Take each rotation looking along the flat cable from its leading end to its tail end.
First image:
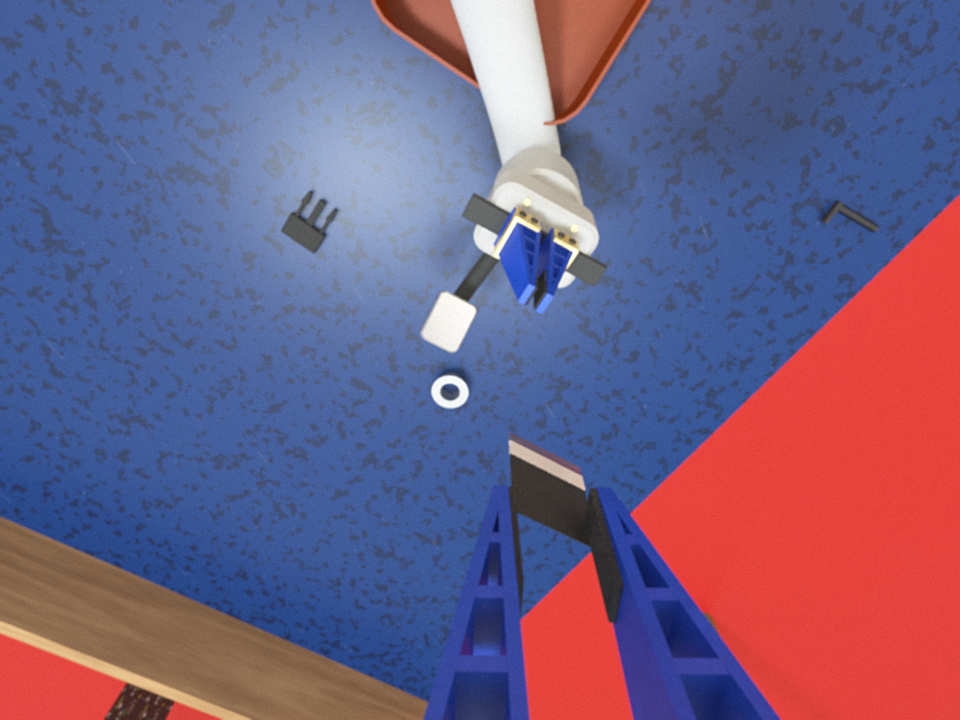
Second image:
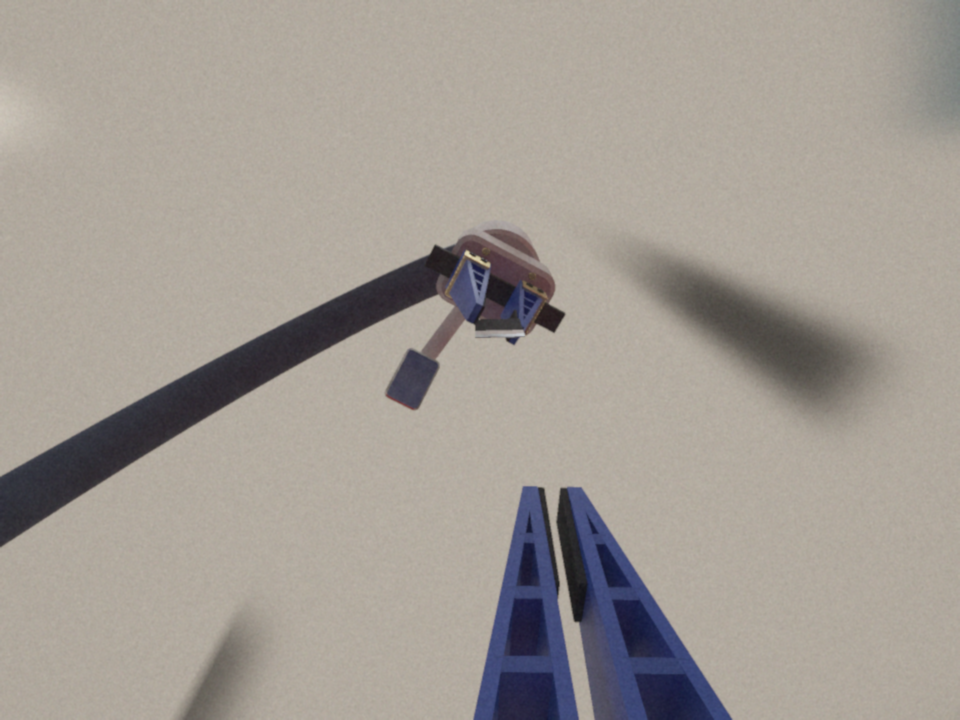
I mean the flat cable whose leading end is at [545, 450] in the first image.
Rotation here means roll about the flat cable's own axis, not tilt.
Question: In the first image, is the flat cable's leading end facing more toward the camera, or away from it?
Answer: away
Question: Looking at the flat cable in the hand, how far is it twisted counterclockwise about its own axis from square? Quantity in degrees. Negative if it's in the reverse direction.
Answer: 29
